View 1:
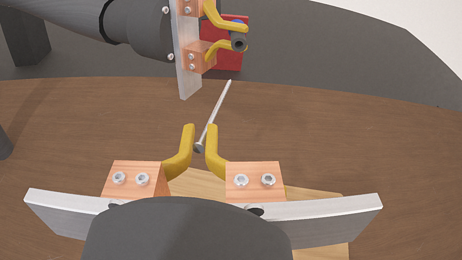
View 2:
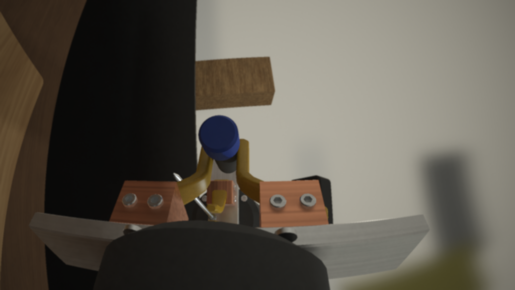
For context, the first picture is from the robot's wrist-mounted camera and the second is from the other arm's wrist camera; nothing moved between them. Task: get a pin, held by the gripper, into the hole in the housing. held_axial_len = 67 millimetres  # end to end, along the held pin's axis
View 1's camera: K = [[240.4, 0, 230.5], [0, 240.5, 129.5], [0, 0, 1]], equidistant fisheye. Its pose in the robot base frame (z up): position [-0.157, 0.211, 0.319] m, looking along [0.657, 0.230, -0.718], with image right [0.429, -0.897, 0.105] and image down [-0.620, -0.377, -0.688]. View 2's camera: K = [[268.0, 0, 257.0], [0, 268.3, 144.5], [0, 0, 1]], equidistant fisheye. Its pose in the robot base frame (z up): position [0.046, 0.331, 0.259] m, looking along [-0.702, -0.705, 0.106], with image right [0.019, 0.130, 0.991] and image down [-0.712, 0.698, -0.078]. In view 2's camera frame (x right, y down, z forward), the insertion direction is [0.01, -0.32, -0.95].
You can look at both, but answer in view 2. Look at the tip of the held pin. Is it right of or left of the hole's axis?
Left
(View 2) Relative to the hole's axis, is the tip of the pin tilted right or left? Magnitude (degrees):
6° left
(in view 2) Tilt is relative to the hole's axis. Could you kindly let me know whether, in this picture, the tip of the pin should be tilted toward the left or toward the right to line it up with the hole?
The tip should be tilted toward the right.
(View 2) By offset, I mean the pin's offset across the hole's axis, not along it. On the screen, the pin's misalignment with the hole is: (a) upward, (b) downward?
(b) downward
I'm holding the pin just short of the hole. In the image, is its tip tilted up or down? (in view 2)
Up
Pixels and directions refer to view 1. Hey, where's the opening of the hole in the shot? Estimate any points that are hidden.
(239, 44)
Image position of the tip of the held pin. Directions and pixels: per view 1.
(230, 79)
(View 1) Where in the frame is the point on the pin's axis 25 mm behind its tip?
(221, 98)
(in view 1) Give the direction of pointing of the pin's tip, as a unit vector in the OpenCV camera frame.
[0.19, -0.58, 0.79]
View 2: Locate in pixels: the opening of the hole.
(228, 162)
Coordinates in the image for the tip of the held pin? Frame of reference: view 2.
(173, 173)
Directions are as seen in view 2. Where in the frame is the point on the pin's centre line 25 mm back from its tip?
(191, 194)
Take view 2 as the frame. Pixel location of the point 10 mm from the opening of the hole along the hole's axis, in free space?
(230, 168)
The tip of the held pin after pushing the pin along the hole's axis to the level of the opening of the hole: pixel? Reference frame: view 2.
(173, 173)
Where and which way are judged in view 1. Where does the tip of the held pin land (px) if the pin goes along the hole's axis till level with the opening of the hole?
(230, 79)
